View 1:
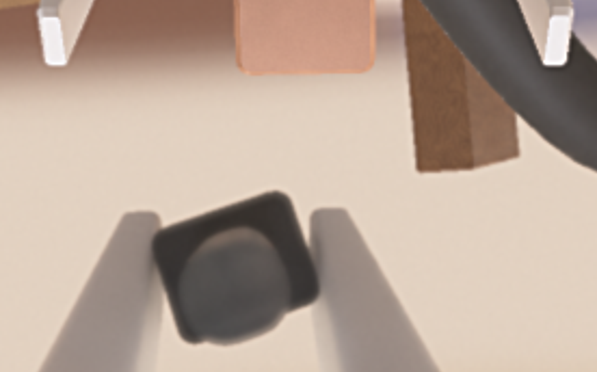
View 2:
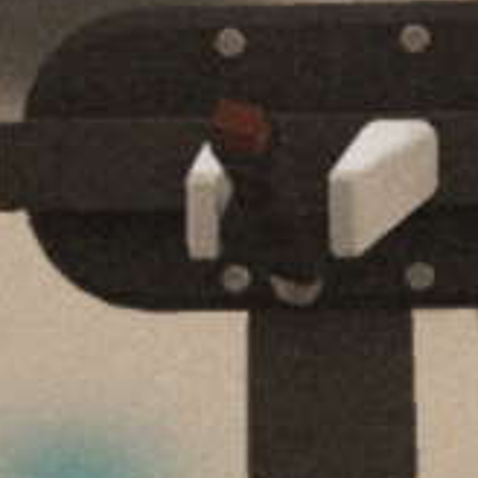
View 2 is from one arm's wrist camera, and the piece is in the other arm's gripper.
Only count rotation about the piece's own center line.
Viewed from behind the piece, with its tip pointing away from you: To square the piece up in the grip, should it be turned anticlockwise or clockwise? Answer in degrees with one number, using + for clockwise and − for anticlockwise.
18

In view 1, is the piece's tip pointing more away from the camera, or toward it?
Away

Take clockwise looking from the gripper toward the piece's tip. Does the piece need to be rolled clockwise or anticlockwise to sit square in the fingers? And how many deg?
Clockwise, 18°

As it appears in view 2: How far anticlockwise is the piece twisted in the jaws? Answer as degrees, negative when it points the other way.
-18

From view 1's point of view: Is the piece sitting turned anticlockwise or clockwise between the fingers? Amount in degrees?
Anticlockwise, 18°
